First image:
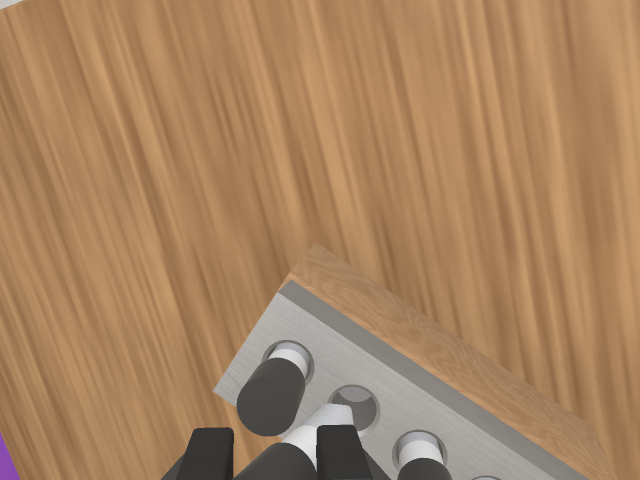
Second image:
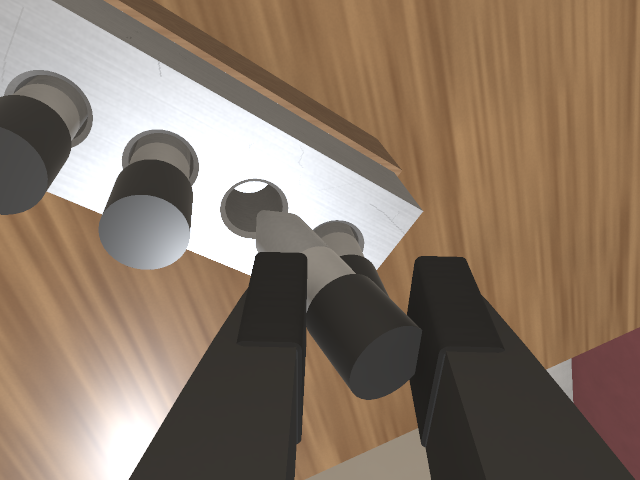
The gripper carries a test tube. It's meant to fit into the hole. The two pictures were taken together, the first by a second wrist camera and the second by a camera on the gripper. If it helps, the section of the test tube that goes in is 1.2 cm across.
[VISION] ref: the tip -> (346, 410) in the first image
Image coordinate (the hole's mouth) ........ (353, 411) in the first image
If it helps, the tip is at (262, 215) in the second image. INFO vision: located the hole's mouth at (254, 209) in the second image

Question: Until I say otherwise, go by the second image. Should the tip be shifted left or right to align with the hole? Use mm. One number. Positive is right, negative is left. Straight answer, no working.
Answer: -1.6
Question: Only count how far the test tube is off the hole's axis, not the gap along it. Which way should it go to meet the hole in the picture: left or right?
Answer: Left
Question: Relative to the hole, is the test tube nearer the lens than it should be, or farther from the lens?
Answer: Farther
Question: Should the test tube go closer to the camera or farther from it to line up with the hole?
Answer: Closer
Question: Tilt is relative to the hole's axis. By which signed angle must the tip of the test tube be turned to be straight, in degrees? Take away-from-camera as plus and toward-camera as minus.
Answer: +2°
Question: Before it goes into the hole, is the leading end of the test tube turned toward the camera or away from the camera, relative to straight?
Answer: toward
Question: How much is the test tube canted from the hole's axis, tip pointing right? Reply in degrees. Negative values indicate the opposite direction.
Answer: -17
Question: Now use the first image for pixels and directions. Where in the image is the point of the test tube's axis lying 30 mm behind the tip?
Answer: (302, 459)
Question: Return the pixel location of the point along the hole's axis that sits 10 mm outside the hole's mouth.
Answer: (351, 426)
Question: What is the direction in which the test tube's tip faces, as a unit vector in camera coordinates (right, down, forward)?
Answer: [0.40, -0.06, 0.92]
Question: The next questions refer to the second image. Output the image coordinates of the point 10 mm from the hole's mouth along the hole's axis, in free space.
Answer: (257, 231)
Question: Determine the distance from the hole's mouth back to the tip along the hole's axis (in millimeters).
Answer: 1.7 mm
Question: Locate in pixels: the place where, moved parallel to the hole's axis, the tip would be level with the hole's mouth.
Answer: (262, 212)
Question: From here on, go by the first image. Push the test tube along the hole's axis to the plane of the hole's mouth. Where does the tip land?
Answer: (347, 407)
